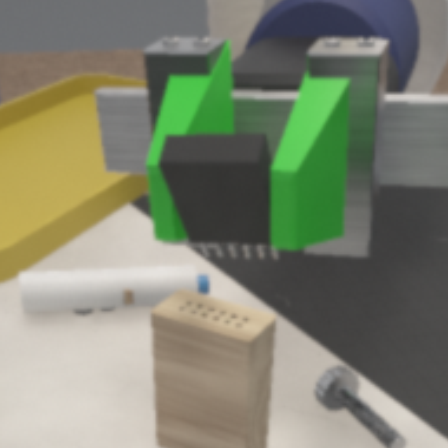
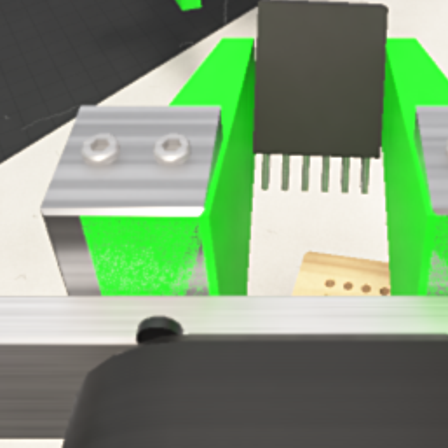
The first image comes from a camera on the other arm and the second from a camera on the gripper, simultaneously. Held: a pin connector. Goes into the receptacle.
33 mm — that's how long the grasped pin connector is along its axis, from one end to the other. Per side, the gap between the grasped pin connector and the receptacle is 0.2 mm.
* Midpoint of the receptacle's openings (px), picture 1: (213, 313)
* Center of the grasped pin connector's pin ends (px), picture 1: (242, 249)
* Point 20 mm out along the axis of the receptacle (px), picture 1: (214, 242)
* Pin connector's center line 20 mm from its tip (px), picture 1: (224, 191)
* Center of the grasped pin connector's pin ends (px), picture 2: (314, 188)
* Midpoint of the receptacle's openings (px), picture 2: (373, 297)
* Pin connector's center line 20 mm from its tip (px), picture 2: (319, 76)
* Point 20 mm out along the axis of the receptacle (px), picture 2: (369, 224)
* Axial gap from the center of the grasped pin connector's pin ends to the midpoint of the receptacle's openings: 22 mm
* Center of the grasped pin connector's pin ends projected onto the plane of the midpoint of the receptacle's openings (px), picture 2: (324, 269)
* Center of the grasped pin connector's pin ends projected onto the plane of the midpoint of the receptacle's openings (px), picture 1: (239, 331)
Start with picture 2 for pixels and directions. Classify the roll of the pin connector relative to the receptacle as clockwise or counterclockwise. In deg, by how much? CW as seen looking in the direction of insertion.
Counterclockwise, 14°
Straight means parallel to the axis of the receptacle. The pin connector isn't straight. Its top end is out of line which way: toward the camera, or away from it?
away
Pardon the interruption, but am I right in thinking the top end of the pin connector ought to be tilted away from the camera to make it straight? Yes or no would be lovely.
No
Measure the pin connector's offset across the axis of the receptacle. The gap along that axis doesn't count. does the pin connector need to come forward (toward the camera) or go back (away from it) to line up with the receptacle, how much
forward, 7 mm
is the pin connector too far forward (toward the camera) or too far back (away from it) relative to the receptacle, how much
too far back, 7 mm
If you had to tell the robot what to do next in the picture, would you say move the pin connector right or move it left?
I'd say move it right.
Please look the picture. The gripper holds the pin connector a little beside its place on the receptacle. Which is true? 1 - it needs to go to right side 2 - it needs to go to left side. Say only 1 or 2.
1
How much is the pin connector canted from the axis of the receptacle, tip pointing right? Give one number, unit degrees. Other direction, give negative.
-8
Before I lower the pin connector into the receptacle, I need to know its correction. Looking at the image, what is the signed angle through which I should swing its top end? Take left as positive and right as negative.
8°
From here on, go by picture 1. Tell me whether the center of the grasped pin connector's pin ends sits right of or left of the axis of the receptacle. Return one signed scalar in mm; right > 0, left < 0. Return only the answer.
7
